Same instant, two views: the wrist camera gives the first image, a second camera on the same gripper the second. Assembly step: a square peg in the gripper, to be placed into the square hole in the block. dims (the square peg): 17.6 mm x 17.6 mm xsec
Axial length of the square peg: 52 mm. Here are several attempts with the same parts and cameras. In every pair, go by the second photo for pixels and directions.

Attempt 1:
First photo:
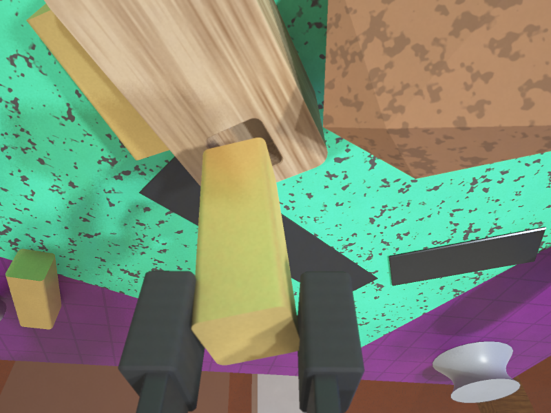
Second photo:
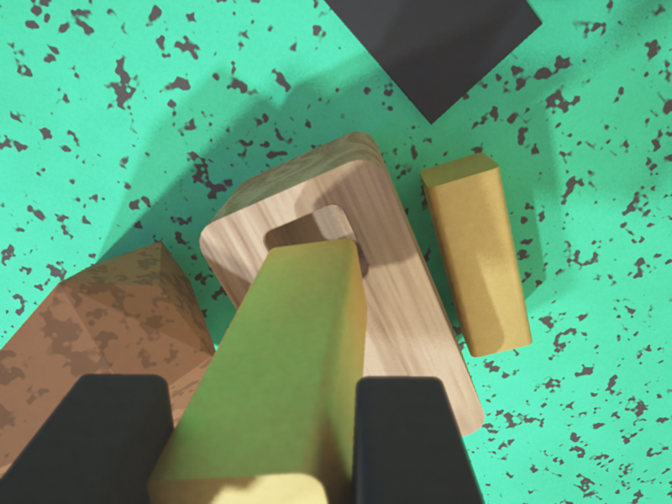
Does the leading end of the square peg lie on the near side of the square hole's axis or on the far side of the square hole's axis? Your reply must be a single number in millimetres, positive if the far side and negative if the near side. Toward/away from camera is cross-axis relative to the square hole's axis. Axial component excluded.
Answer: 1

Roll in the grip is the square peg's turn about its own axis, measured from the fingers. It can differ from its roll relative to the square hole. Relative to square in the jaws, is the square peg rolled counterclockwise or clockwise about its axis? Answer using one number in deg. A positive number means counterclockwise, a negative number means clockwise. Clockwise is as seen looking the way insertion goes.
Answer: 12

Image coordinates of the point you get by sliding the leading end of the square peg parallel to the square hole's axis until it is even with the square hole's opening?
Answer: (321, 261)

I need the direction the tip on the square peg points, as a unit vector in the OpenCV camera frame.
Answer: [0.10, -0.42, 0.90]

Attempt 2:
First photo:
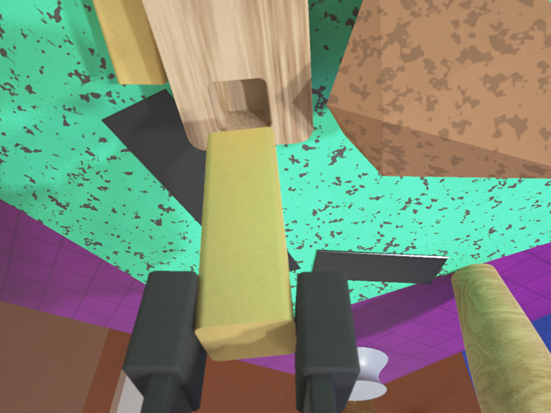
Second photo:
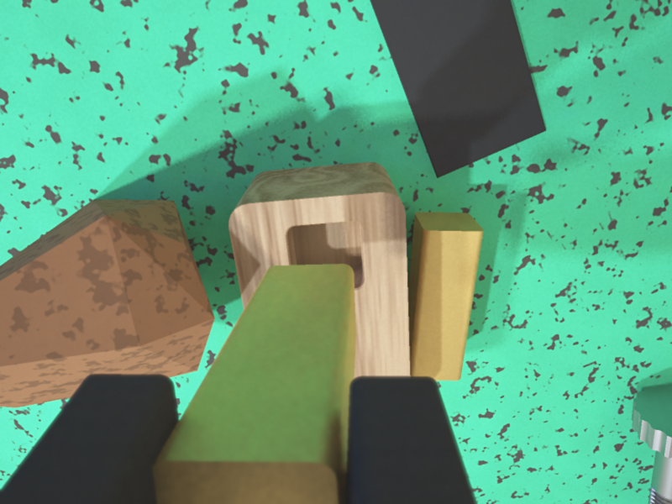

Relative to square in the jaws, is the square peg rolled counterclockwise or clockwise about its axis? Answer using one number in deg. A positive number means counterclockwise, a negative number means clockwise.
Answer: 4

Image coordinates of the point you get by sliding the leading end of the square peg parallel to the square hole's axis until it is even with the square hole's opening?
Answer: (315, 258)

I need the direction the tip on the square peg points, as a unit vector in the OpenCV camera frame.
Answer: [0.07, -0.32, 0.95]

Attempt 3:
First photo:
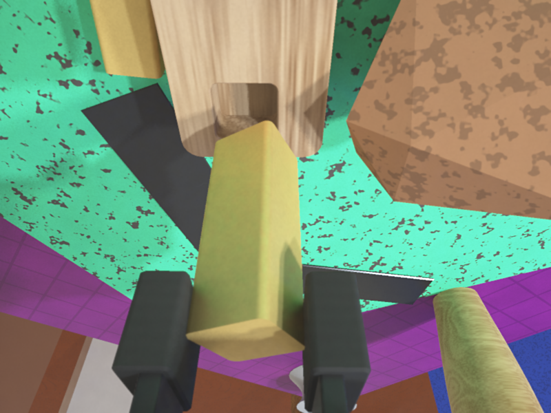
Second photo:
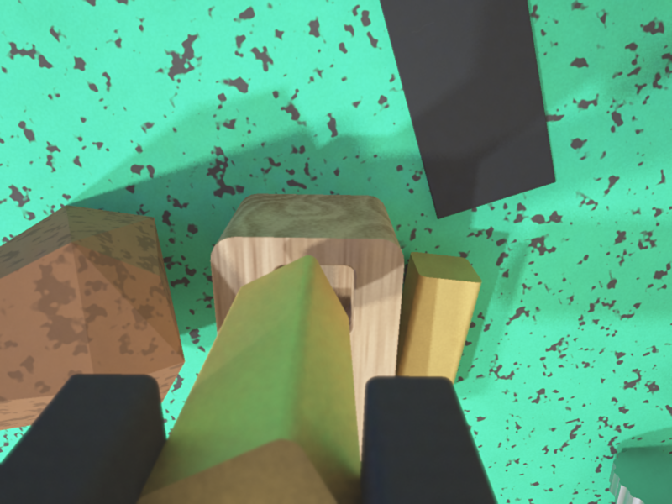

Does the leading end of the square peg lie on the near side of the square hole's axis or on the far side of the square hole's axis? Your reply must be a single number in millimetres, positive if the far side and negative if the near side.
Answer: -5

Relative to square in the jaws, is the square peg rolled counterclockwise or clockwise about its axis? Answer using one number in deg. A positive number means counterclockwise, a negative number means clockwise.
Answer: 28

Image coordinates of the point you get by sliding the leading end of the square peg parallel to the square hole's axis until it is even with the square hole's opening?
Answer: (297, 281)

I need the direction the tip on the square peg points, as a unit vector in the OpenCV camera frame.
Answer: [-0.01, -0.31, 0.95]
